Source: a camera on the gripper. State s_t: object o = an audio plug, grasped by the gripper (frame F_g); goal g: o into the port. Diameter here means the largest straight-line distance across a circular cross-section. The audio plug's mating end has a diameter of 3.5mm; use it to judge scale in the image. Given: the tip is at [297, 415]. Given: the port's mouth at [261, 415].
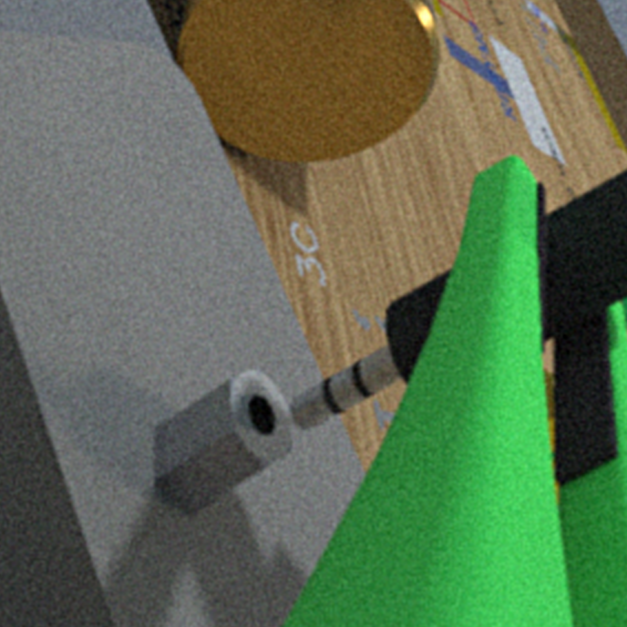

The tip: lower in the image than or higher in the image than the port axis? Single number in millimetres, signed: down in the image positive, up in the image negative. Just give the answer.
1.9

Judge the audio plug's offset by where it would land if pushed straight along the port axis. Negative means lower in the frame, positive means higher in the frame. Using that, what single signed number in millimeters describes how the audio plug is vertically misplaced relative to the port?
-1.9 mm

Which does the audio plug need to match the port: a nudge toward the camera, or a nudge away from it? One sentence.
It needs a nudge toward the camera.

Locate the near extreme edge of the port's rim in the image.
[250, 421]

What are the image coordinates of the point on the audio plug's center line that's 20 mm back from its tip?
[465, 322]

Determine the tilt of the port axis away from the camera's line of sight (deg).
56

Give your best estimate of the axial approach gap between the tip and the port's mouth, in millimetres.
2.8

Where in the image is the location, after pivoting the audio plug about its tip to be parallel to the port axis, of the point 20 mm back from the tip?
[458, 312]
